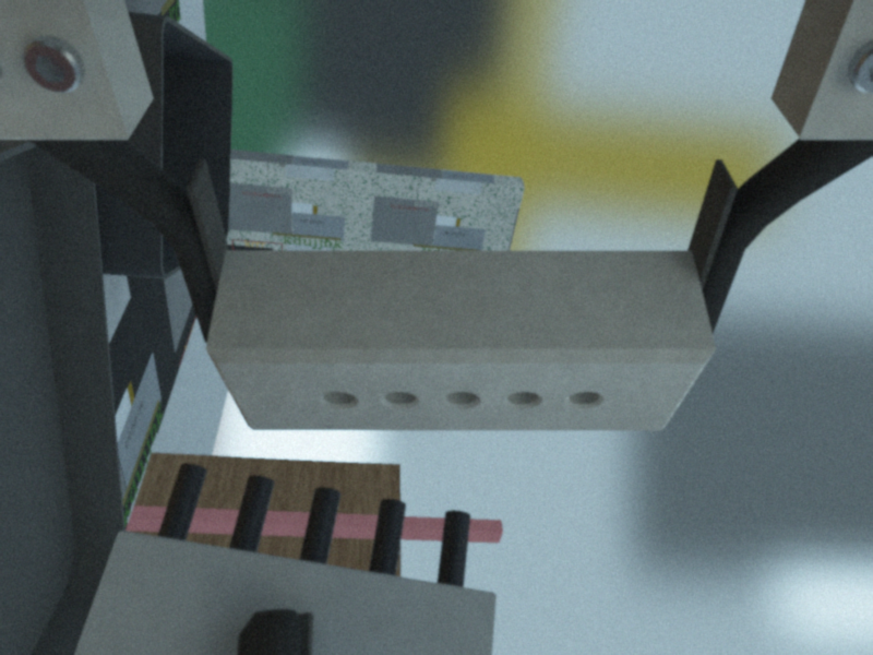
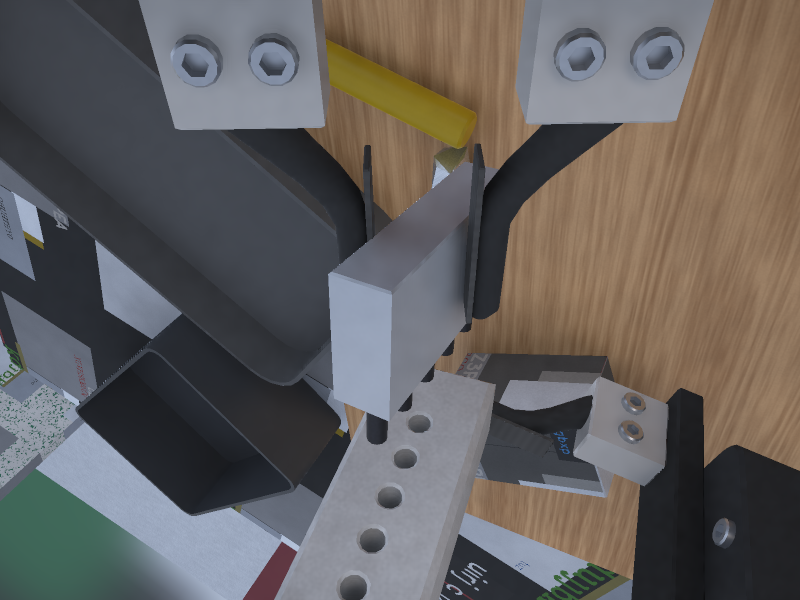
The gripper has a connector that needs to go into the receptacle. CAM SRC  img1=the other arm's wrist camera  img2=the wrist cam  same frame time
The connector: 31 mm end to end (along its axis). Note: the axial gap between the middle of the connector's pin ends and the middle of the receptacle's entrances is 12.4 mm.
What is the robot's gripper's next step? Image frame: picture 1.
Tilt the connector's back end 7° right, pivoting on its leading end. Twist it 10° counterclockwise, as seen from its back end. Shift the connector 16.3 mm right. Then guide it straight in.
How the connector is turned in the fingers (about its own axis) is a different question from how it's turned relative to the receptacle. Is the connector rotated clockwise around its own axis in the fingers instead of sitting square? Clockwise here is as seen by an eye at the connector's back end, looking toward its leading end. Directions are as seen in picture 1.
yes
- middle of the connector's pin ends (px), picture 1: [327, 491]
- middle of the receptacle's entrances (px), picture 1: [461, 400]
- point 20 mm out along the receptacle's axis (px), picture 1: [464, 557]
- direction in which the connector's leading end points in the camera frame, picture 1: [0.12, -0.84, 0.52]
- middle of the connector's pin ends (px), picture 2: [424, 376]
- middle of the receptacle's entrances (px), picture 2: [389, 495]
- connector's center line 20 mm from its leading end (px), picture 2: [430, 277]
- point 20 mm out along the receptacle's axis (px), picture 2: [388, 420]
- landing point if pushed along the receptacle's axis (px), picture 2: [423, 421]
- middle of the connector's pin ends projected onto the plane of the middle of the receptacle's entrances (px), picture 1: [335, 398]
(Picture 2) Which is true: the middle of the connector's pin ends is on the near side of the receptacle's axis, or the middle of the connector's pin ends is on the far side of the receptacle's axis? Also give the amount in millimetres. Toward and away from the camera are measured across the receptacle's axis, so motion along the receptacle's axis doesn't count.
far side, 15.3 mm
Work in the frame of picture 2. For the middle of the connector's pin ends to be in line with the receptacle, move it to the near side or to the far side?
near side
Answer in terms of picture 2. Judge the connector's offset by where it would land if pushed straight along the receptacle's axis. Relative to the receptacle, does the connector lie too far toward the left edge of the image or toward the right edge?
It lies too far toward the right edge.
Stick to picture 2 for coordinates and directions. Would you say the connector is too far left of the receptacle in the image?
No
